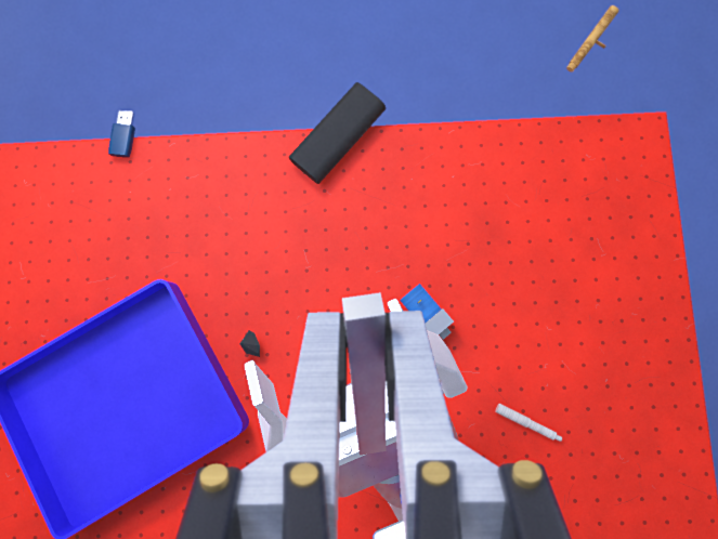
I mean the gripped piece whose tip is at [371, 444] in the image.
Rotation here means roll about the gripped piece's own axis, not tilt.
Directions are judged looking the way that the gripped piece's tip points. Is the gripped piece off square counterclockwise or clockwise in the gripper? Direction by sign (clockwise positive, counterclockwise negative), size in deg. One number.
-8
